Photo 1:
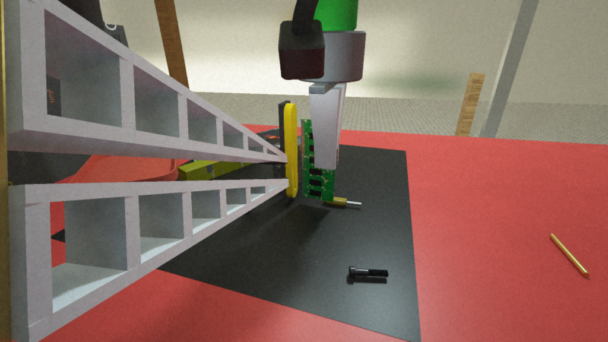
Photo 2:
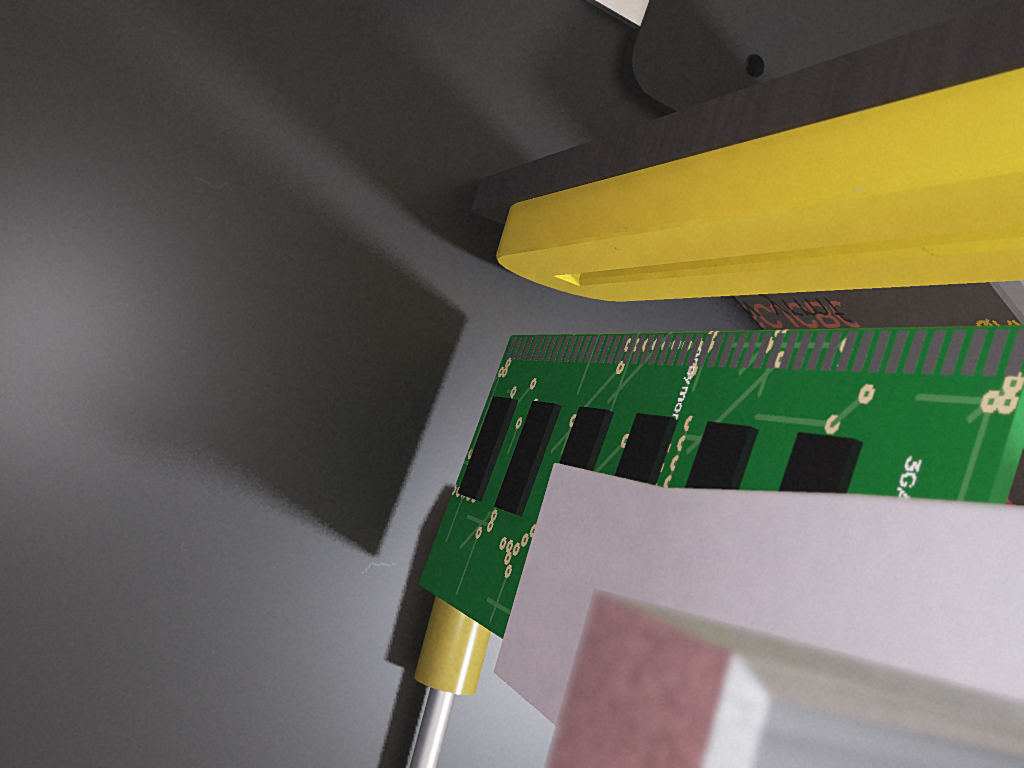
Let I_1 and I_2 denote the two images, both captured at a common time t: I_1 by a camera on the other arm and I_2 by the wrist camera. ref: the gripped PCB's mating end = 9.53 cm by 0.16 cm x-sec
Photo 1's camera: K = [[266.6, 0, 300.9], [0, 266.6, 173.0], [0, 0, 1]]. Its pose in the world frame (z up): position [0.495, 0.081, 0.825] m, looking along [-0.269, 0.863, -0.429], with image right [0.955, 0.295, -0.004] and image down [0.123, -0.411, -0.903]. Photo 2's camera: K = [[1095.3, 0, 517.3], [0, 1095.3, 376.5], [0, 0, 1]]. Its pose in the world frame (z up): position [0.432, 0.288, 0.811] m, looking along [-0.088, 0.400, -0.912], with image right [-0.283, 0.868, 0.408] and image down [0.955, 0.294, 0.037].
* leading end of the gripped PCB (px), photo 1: (301, 160)
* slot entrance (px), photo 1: (294, 152)
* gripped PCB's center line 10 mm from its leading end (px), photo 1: (309, 161)
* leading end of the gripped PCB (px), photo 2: (685, 333)
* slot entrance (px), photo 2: (775, 260)
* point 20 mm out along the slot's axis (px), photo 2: (724, 442)
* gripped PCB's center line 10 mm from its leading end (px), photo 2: (655, 419)
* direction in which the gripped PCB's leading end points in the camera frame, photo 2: [0.34, -0.93, 0.12]
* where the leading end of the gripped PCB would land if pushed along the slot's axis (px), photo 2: (708, 253)
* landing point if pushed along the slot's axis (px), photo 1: (293, 159)

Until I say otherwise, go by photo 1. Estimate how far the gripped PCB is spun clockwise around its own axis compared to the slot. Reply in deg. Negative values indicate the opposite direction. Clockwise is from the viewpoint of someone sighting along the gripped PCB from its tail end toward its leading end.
-1

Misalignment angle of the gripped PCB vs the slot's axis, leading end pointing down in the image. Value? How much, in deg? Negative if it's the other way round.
-1

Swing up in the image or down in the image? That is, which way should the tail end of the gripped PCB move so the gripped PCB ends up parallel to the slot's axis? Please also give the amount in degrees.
up, 1 degree

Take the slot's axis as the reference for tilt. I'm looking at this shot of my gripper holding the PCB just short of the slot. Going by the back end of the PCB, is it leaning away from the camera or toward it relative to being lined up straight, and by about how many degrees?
Toward the camera, 4°

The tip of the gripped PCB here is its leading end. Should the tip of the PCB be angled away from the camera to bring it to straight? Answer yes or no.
no

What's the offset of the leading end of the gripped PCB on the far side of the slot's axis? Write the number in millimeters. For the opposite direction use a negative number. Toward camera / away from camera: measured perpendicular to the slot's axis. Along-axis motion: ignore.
-0.5

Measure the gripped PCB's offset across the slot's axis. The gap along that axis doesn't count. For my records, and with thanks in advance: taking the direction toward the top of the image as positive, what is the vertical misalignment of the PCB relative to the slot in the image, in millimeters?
-8.2 mm

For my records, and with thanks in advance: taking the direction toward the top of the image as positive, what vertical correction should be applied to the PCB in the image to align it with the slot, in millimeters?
+8.2 mm

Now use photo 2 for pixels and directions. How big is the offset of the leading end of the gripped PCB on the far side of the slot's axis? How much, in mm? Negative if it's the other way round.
4.2

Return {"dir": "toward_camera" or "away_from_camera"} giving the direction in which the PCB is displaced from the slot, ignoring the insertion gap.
{"dir": "away_from_camera"}
